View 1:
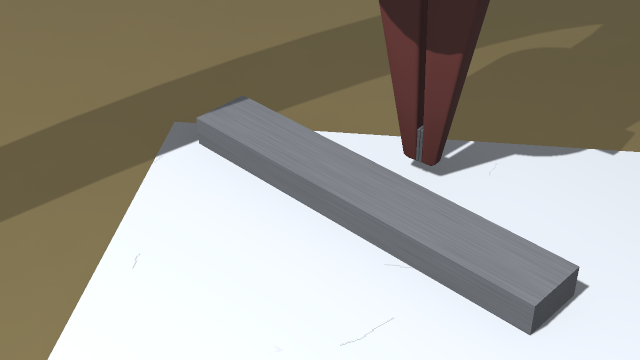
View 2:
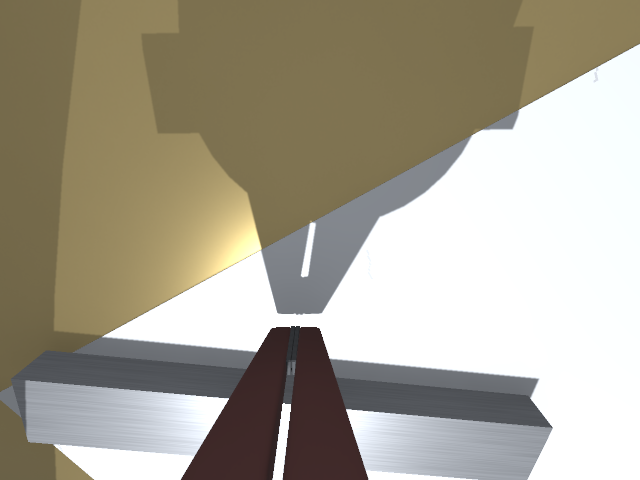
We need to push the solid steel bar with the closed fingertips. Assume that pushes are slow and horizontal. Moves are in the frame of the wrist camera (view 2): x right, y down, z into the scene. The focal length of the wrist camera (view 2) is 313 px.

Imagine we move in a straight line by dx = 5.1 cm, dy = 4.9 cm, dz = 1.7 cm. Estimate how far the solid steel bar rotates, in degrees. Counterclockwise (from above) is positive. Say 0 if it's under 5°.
-13
